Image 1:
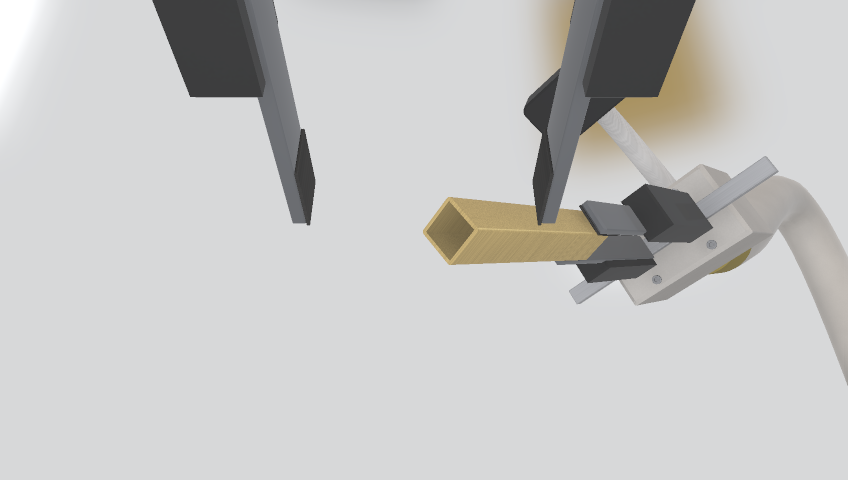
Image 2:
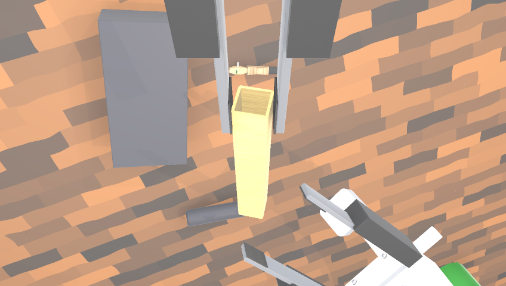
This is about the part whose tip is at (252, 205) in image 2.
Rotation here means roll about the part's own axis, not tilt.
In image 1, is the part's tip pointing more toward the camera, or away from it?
toward
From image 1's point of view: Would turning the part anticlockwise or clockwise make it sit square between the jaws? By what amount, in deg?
12° clockwise
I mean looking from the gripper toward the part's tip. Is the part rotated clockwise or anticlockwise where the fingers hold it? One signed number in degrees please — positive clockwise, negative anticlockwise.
12
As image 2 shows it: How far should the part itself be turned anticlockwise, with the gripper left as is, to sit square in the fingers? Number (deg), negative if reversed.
12
